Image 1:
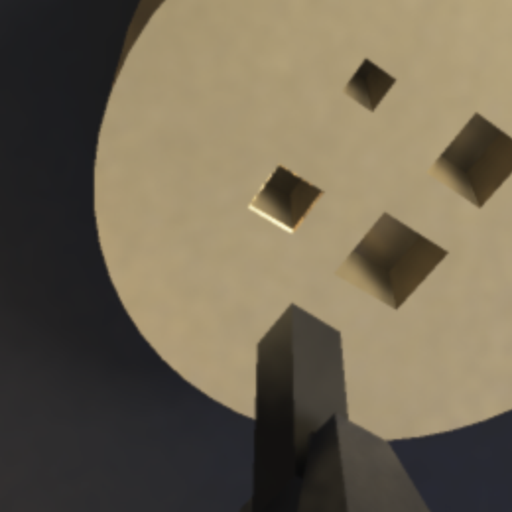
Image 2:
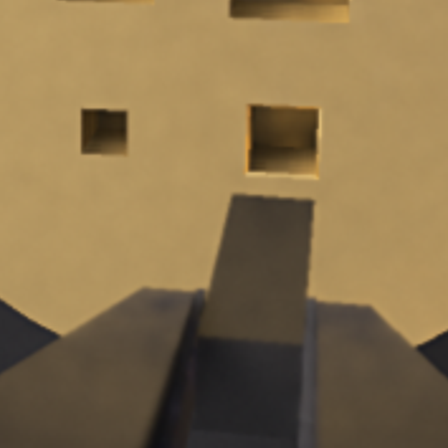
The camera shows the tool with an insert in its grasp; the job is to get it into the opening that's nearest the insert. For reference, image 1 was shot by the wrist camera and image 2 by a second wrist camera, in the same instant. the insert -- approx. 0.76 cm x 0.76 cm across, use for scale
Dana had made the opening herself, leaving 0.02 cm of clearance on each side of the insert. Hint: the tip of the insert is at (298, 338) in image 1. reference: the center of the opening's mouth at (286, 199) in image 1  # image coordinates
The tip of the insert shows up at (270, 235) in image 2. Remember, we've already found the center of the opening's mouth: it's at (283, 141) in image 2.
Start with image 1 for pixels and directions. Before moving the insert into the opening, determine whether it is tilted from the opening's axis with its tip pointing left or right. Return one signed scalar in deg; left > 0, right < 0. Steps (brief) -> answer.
Tip at (298, 338)
20 mm back along its center line: (301, 444)
If it were straight, that would be at (306, 447)
The difference has a component of 4.5 px left
At about 9.1 px/mm, that's 4.5 / 9.1 = 0.5 mm
Its rear end leans asin(0.5 / 20) = 1° that way, so its tip points right
Answer: -1

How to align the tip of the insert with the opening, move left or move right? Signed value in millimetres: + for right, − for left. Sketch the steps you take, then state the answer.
Tip at (298, 338), opening at (286, 199)
Gap along the axis ≈ 34.9 mm
Pushed straight in, it lands at (288, 202)
Its miss has a component of 2.6 px right
Scale that way ≈ 6.46 px/mm
Offset = 2.6 / 6.46 = 0.4 mm
Answer: -0.4

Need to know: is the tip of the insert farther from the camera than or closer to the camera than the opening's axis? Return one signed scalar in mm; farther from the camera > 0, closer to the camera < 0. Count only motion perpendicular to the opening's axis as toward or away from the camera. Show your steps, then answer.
Image 1: tip at (298, 338), opening at (286, 199)
Image 2: tip at (270, 235), opening at (283, 141)
Let g be the gap along the axis, d the offset away from image 1's camera, and s the offset to the right in image 1
s ≈ 0.4 mm
In image 1 it looks 16.9 mm out along the axis: 0.47 g + 0.88 d = 16.9
In image 2 it looks 8.7 mm out along the axis: 0.27 g - 0.66 d - 0.7 s = 8.7
Solving: g = 34.8 mm, d = 0.6 mm
Answer: 0.6

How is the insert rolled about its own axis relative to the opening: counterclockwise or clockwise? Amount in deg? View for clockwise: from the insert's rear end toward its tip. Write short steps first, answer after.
Across its tip, its midline runs from (274, 323) to (322, 352)
Matched to the opening, that would run from (273, 324) to (322, 351)
So it's rolled about 1° clockwise
Answer: 1° clockwise
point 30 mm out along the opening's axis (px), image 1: (293, 312)
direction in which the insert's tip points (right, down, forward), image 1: [0.00, -0.68, 0.74]
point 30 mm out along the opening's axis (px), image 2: (271, 224)
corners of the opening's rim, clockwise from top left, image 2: (250, 106), (319, 110), (315, 176), (247, 172)
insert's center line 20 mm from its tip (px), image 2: (256, 326)
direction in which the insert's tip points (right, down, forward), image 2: [0.11, -0.30, 0.95]
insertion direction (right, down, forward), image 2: [0.10, -0.27, 0.96]
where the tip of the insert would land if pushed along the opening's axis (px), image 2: (284, 136)
